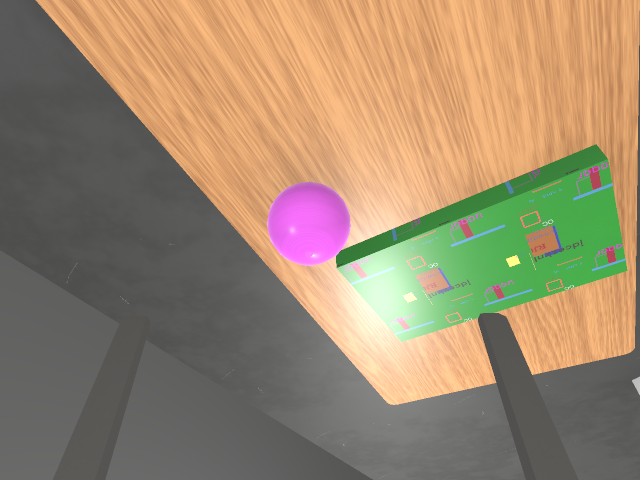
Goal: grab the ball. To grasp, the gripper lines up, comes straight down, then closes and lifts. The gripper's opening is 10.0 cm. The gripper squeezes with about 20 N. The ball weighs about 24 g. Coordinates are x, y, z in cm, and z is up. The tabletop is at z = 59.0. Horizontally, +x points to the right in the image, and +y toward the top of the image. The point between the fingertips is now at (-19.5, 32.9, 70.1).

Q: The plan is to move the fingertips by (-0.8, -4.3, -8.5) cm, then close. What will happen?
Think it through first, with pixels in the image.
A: Open fingertips: (199, 227) and (398, 226)
Their height above the table: 2.5 cm
Way in: clear.
The fingers overlap it by 1.7 cm from their tips.
Width at the pads: 4.1 cm
Once gripped, the pads press on it about 10° from head-on.
Weight: about 24 g
Center of mass: (309, 223), 0.2 cm horizontally from the middle of where it's gripped
The pads can hold that.
Answer: It's held firmly, and lifts cleanly.

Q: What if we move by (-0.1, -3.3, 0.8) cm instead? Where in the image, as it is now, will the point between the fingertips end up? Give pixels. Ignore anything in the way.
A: (313, 395)

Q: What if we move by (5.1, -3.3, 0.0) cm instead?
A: (458, 369)

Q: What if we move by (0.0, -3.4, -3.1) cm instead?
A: (315, 303)

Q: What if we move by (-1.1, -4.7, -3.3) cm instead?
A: (290, 317)

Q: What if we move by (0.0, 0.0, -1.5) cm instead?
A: (314, 280)

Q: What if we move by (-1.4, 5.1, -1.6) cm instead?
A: (256, 144)

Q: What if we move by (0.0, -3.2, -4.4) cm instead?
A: (315, 276)
